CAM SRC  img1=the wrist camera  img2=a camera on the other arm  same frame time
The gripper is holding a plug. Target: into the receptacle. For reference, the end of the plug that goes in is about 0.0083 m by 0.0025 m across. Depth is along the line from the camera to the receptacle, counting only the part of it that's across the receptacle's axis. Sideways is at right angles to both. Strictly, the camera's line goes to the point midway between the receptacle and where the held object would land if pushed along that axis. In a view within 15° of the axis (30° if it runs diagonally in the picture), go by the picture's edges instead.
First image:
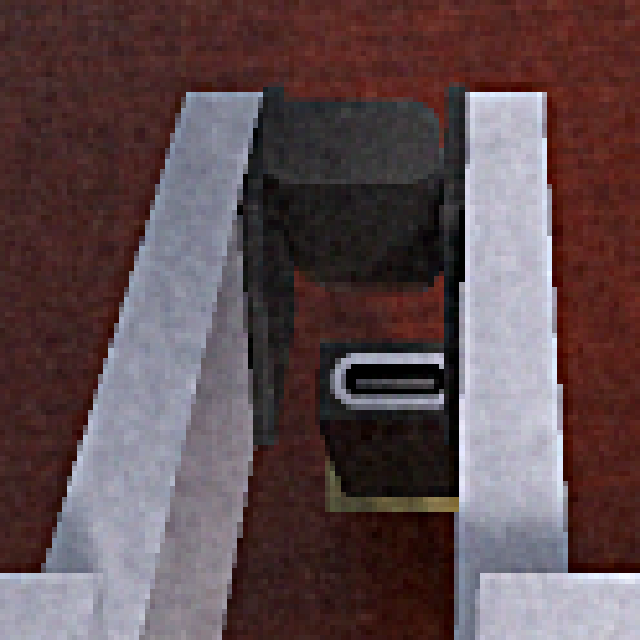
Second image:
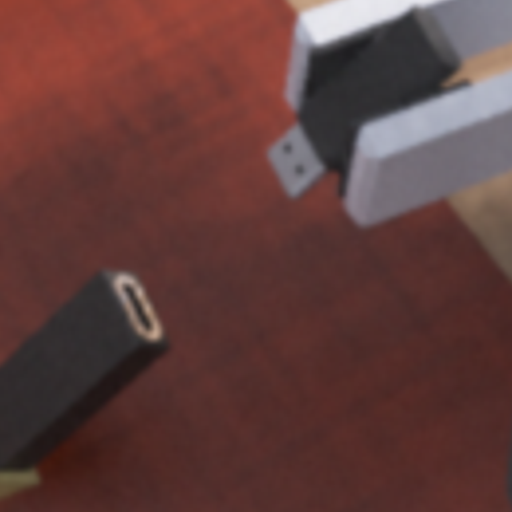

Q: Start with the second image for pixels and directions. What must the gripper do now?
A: It's lined up and straight, so push it straight in.
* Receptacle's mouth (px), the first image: [394, 380]
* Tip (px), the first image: [376, 278]
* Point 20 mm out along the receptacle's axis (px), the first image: [383, 317]
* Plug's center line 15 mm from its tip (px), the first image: [364, 212]
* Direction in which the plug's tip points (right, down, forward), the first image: [0.00, 0.31, 0.95]
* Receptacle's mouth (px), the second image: [137, 307]
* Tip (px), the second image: [282, 175]
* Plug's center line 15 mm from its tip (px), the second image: [361, 104]
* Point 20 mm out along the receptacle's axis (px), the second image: [230, 222]
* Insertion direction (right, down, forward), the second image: [-0.61, 0.55, 0.57]
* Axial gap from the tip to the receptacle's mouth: 30.3 mm
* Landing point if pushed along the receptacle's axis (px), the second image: [137, 307]
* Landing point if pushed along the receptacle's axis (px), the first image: [395, 380]
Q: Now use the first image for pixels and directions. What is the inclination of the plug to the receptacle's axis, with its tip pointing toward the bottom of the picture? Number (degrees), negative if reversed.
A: 0
